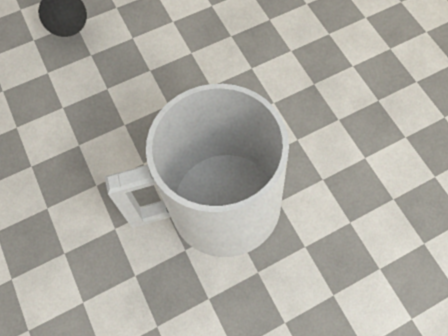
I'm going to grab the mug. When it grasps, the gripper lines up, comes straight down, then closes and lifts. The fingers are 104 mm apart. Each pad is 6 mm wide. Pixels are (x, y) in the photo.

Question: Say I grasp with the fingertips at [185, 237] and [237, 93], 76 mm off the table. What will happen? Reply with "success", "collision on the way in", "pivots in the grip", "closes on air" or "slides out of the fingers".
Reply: success
